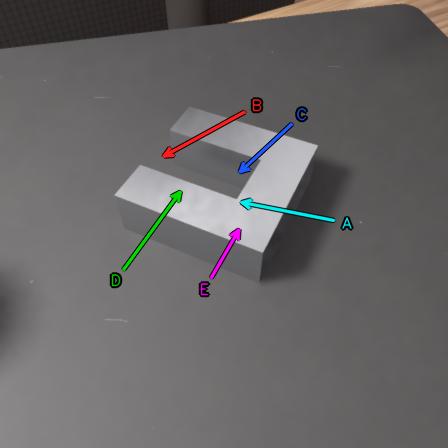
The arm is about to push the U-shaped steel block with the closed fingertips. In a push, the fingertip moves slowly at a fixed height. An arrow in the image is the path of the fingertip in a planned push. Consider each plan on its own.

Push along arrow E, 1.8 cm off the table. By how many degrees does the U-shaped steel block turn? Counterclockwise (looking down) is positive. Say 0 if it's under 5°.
14

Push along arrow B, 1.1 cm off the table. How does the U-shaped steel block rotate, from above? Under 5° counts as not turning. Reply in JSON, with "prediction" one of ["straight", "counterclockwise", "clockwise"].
{"prediction": "counterclockwise"}

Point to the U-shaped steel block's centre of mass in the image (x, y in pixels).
(228, 189)
